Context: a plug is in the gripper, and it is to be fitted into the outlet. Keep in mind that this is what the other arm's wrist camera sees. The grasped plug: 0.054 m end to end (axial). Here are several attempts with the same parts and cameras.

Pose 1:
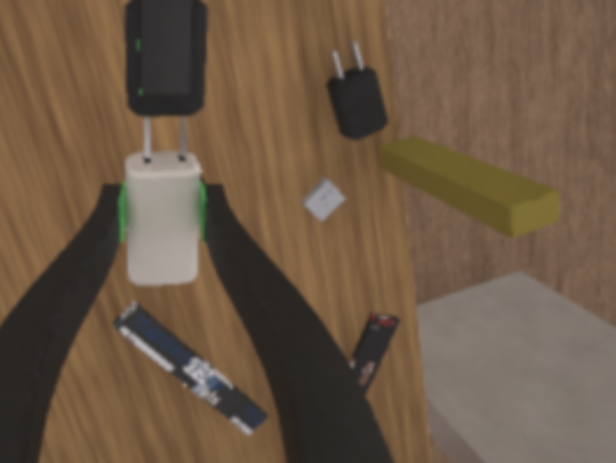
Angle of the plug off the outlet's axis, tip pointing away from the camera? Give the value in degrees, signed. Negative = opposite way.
0

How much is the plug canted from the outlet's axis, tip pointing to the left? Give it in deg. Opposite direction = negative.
0

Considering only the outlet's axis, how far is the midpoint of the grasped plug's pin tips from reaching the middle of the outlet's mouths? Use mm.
1.5 mm

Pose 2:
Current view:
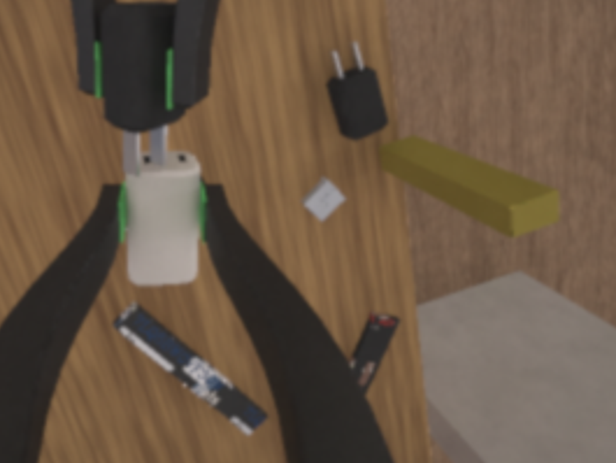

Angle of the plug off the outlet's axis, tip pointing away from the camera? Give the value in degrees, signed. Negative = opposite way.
0

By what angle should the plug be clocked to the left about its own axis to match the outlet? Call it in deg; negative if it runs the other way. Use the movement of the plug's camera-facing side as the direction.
40

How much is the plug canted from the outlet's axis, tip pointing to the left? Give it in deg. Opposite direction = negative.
1

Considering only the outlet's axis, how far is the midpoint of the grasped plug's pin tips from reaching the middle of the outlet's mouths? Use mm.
0.3 mm

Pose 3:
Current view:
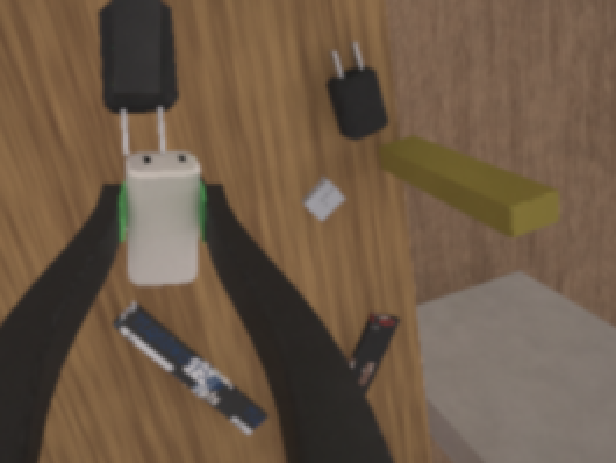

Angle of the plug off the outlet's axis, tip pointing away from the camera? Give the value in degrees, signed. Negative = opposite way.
-29

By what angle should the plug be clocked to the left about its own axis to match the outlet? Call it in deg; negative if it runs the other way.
0

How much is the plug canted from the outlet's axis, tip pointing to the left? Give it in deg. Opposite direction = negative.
-4

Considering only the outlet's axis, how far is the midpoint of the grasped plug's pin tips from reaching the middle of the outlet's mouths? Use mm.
3.3 mm

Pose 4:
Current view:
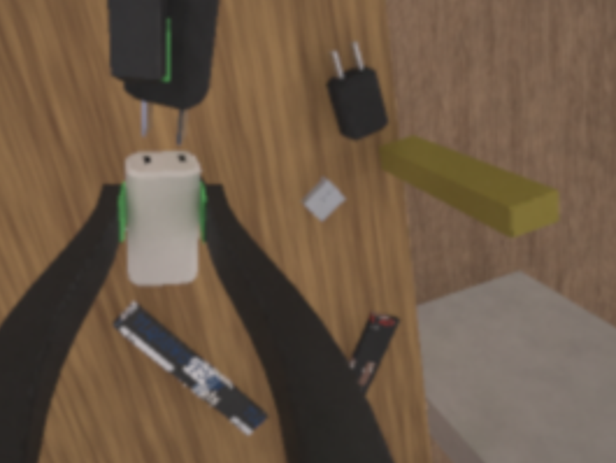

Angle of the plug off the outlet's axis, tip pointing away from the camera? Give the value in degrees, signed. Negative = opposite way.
15

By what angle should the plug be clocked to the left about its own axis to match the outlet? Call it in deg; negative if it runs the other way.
-26

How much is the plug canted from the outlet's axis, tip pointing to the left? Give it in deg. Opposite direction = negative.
2

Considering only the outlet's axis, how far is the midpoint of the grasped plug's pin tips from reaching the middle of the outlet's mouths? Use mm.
10.1 mm

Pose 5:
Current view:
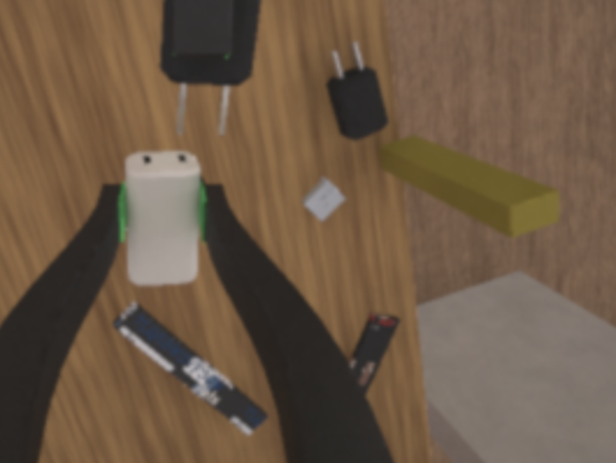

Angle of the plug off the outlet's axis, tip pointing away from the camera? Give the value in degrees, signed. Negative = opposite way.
0

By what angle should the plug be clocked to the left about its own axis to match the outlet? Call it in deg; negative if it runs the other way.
-3

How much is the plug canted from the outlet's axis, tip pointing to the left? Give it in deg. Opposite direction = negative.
3

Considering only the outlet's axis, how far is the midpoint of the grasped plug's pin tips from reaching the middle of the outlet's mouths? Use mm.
17.1 mm
